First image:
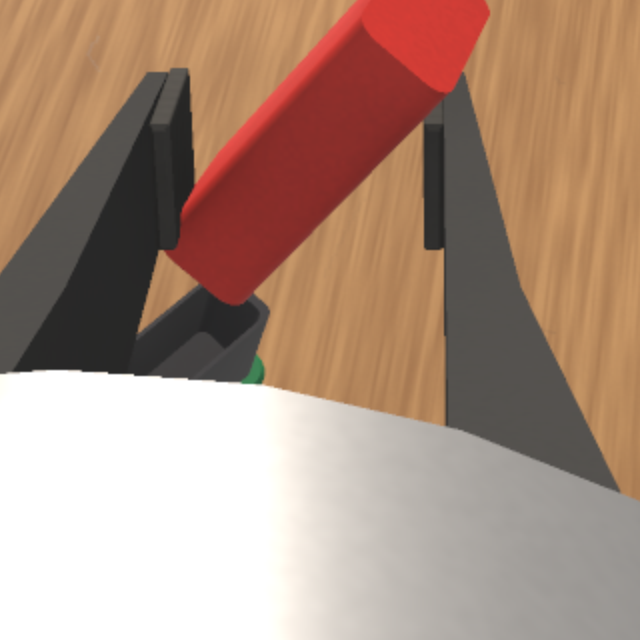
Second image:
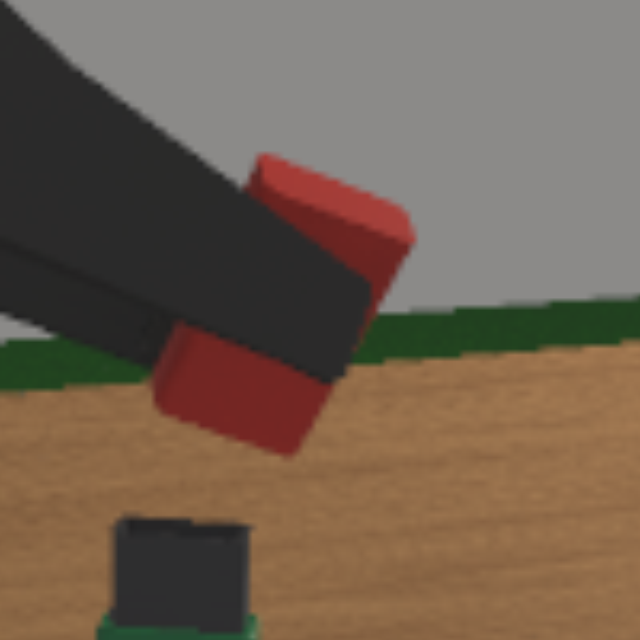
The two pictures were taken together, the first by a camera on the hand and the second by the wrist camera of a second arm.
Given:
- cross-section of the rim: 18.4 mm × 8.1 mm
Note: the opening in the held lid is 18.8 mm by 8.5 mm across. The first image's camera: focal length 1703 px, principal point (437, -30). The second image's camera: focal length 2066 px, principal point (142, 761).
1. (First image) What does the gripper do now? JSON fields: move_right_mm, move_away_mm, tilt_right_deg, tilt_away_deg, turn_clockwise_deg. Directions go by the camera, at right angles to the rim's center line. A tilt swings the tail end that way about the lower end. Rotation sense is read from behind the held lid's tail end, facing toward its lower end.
{"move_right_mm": -1.0, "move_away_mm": -5.3, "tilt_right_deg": -22, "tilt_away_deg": -16, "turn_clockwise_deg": 17}
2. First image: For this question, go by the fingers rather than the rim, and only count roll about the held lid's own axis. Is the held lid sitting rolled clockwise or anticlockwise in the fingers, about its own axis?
clockwise
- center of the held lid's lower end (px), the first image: (230, 225)
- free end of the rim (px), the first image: (188, 338)
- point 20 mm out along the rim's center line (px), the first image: (215, 240)
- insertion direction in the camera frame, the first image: [-0.24, 0.64, 0.73]
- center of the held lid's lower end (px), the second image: (223, 416)
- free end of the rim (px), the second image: (181, 528)
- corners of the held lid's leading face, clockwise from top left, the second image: (148, 370), (289, 420), (298, 463), (153, 413)
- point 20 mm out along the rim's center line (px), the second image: (185, 382)
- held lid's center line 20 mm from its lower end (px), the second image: (289, 290)
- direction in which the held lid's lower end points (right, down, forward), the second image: [-0.40, 0.71, 0.59]
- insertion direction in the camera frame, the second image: [-0.02, 0.91, 0.40]
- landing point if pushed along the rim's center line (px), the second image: (220, 526)
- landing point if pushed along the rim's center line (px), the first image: (209, 298)
